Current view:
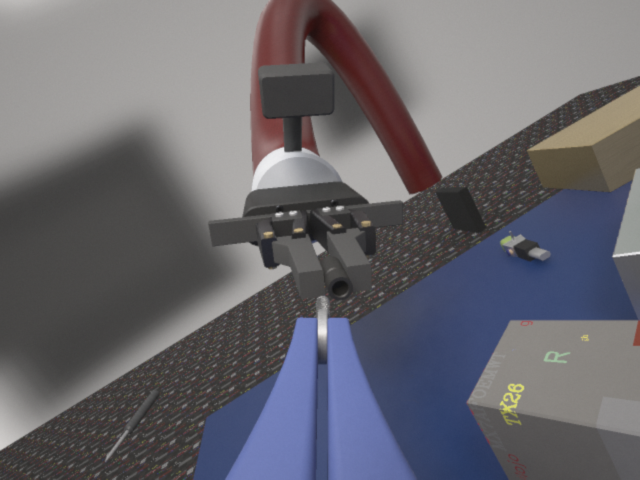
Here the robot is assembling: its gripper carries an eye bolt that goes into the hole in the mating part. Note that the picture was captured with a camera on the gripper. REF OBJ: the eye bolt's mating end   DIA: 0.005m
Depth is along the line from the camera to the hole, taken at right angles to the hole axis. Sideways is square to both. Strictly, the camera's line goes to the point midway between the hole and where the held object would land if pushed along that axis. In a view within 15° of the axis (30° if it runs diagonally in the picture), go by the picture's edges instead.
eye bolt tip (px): (322, 300)
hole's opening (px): (340, 288)
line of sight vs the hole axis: 28 degrees
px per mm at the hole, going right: 2.7
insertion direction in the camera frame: [-0.15, -0.30, 0.94]
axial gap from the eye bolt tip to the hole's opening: 1 mm
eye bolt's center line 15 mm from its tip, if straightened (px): (329, 321)
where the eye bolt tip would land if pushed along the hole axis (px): (322, 299)
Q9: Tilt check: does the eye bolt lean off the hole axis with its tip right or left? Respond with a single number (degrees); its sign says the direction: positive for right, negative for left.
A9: +15
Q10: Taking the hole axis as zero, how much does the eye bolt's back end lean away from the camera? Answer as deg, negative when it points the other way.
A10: +17
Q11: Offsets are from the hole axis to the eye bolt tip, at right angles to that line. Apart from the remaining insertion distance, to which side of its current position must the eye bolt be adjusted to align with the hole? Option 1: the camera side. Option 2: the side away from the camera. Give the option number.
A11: 1
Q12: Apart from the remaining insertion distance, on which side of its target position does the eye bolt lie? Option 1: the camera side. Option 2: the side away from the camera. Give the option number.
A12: 2
